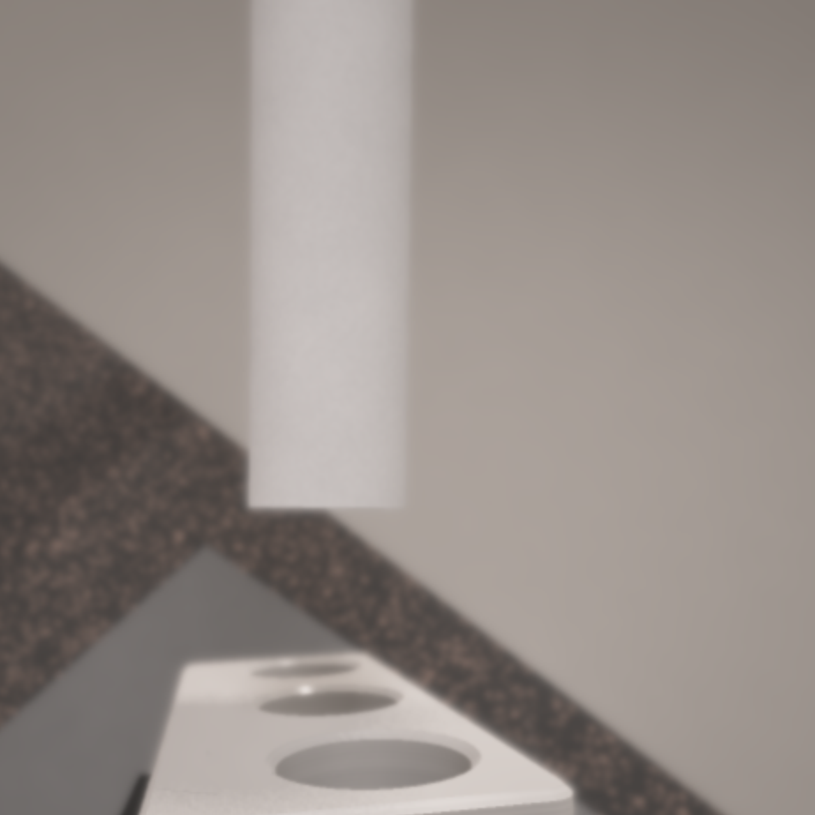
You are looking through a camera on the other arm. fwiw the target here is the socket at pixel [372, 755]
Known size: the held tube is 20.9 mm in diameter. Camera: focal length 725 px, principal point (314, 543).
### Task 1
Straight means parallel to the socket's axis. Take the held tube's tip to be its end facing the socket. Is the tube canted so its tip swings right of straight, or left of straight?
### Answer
Left
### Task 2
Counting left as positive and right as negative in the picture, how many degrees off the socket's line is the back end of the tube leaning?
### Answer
-3.3°
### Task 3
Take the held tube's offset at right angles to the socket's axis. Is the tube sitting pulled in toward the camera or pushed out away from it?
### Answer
Pushed out away from the camera, 16.1 mm.
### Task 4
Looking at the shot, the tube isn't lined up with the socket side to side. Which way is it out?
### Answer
Left
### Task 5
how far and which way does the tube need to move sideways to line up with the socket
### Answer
3.9 mm right
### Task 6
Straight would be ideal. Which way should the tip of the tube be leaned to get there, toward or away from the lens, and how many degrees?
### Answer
Toward the lens, 3.0°
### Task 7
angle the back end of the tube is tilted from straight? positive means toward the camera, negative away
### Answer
+3.0°
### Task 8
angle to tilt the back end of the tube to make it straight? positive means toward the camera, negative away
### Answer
-3.0°
